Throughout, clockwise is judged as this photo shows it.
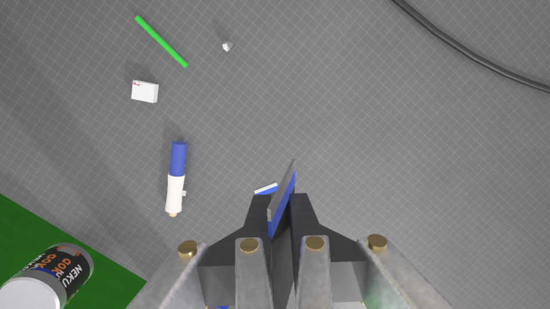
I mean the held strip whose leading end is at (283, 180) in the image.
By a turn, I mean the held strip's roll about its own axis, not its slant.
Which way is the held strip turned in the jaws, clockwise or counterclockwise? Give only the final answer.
clockwise
